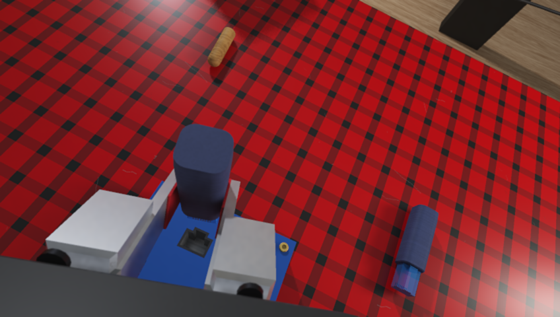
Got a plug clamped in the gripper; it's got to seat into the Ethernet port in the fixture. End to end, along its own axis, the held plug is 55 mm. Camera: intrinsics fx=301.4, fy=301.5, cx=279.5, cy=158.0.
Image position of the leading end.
(203, 213)
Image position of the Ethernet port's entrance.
(195, 242)
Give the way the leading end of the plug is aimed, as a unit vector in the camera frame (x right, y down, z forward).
[-0.22, 0.47, 0.85]
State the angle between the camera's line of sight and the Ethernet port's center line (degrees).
13.0
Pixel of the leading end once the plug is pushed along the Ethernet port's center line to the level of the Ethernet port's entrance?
(203, 232)
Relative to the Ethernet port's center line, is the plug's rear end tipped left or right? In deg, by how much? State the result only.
0.0 degrees
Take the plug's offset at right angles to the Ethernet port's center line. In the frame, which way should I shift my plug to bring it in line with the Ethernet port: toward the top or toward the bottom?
bottom
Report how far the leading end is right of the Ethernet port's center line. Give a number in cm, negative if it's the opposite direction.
0.34
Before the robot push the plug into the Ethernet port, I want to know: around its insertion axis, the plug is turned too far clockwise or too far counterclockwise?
Too far counterclockwise
